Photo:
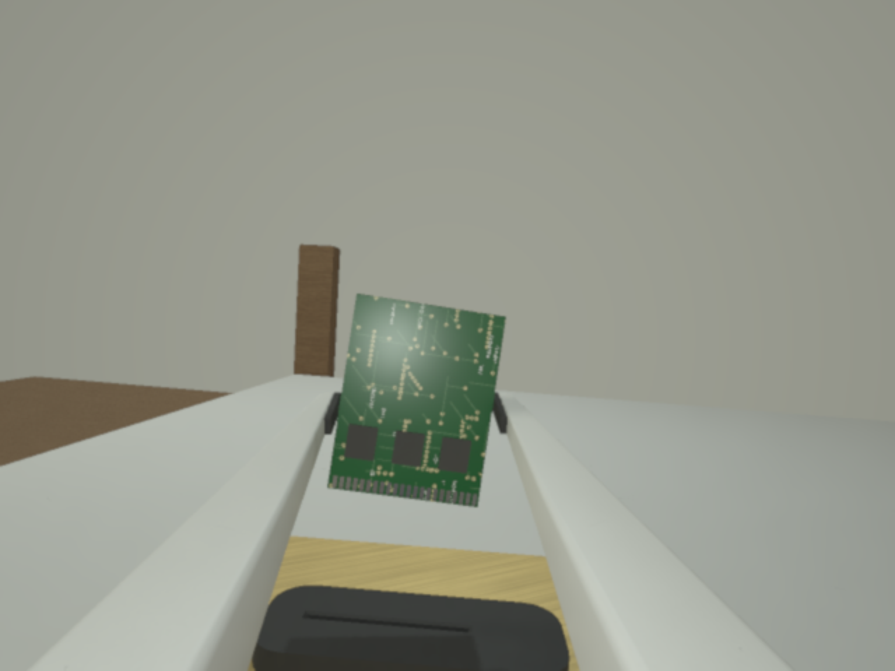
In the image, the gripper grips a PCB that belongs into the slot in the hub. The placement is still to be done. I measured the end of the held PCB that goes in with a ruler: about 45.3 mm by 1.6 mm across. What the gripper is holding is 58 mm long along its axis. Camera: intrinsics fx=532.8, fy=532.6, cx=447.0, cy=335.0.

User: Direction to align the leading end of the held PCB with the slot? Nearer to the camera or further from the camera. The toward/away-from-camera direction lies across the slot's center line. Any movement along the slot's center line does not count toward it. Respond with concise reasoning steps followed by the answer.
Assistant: Bottom at (403, 497), slot at (387, 621)
Gap along the axis ≈ 30.8 mm
Pushed straight in, it lands at (397, 596)
Its miss has a component of 25.0 px further from the camera
Scale that way ≈ 1.98 px/mm
Offset = 25.0 / 1.98 = 12.6 mm
=> Nearer
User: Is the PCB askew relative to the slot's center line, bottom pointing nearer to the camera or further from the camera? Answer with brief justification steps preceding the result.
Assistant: If it were straight, the PCB would be seen about 69° from end-on
It's seen about 73° from end-on
Its back end leans 73 - 69 = 4° further from the camera, so its bottom points nearer to the camera
=> Nearer
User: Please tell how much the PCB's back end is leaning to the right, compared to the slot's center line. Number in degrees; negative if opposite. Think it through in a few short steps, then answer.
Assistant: Bottom at (403, 497)
50 mm back along its center line: (427, 332)
If it were straight, that would be at (412, 331)
The difference has a component of 15.8 px to the right
At about 3.37 px/mm, that's 15.8 / 3.37 = 4.7 mm
Its back end leans asin(4.7 / 50) = 5° that way, so its bottom points to the left
=> 5
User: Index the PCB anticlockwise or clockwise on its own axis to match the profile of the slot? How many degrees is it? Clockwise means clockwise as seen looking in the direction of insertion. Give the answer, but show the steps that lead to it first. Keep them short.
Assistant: Across its bottom, its midline runs from (328, 487) to (476, 506)
Matched to the slot, that would run from (330, 485) to (476, 509)
So it's rolled about 6° anticlockwise
=> 6 degrees clockwise
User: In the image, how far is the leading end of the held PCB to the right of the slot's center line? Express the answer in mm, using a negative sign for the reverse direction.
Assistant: 2.5
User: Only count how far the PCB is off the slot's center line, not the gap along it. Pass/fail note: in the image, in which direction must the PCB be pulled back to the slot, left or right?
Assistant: Left
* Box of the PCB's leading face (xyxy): [328, 486, 476, 507]
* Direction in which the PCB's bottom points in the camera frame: [-0.15, 0.99, -0.01]
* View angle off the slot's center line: 58 degrees
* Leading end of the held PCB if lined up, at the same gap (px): (393, 513)
